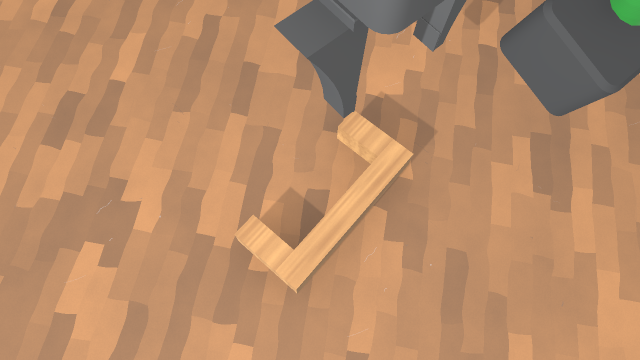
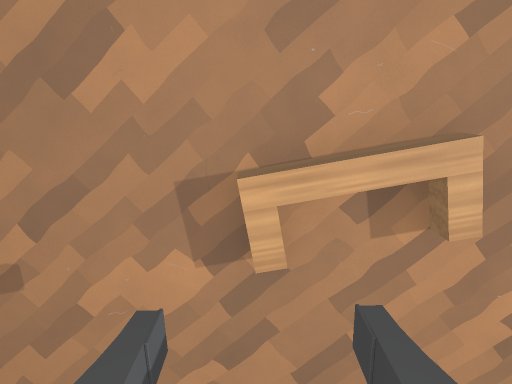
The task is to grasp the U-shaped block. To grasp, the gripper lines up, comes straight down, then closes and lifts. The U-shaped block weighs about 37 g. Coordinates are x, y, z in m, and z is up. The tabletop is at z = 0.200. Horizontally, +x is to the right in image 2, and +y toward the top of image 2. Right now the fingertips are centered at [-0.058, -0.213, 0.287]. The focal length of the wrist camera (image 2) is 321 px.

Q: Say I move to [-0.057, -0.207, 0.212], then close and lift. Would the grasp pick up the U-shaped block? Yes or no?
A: Yes

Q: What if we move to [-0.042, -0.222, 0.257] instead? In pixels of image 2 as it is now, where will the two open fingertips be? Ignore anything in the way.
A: [223, 299] and [368, 296]

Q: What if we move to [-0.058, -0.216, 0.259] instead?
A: [184, 290] and [332, 286]

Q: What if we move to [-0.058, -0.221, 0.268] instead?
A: [180, 313] and [337, 309]

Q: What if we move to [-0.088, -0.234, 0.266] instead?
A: [107, 339] and [258, 335]

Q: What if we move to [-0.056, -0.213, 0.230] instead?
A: [201, 250] and [323, 247]

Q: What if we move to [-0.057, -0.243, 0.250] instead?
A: [194, 329] and [325, 326]

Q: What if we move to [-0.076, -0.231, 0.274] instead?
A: [130, 346] and [291, 342]
